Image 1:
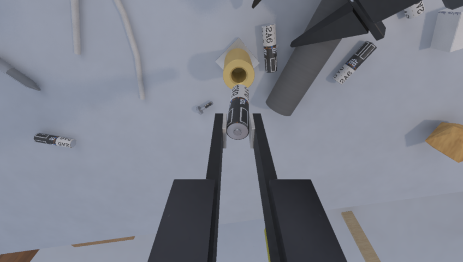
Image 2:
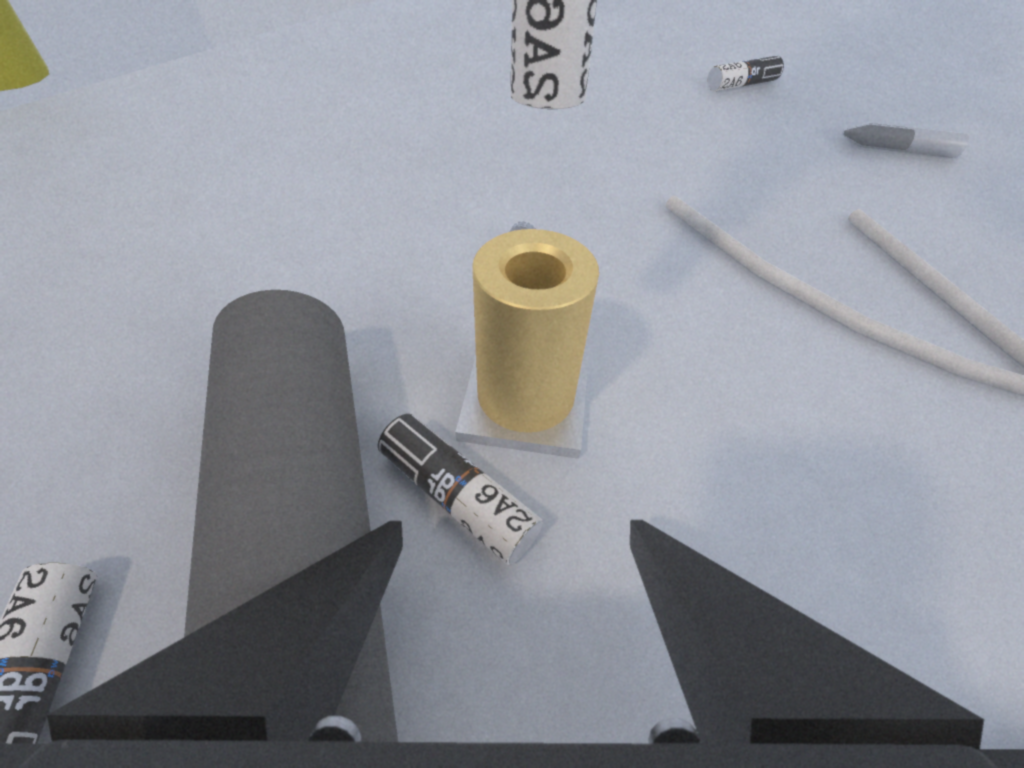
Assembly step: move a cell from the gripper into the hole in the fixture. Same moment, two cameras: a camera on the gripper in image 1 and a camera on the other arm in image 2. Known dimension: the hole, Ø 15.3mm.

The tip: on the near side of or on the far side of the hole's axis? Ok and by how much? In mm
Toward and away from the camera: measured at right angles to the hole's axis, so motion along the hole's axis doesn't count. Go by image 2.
0.5 mm to the far side
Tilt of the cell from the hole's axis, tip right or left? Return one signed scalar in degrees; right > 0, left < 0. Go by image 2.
1
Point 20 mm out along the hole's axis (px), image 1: (239, 83)
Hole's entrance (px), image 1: (238, 76)
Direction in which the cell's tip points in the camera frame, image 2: [-0.02, 0.72, 0.70]
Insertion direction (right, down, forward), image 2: [-0.03, 0.63, 0.77]
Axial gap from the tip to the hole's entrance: 38.6 mm
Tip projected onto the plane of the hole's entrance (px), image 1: (238, 76)
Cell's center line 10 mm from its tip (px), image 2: (552, 36)
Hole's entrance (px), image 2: (535, 265)
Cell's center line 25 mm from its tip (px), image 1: (238, 109)
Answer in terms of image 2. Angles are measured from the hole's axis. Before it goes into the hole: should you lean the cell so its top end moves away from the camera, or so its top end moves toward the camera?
toward
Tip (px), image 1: (240, 92)
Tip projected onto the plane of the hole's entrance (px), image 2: (535, 264)
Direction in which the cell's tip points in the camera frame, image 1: [0.07, -0.64, 0.77]
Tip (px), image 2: (547, 98)
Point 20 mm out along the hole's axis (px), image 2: (541, 190)
